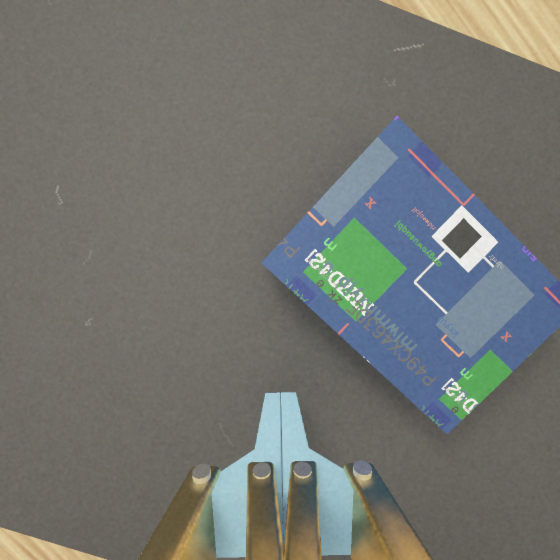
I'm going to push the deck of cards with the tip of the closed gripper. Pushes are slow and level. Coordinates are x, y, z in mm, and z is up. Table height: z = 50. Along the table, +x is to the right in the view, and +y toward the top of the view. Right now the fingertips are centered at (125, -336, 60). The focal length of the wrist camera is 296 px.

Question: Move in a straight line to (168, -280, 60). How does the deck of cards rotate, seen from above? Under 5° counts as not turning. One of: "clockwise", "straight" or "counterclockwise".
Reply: clockwise

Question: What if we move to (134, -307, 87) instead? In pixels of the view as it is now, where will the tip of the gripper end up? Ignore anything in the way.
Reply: (313, 371)
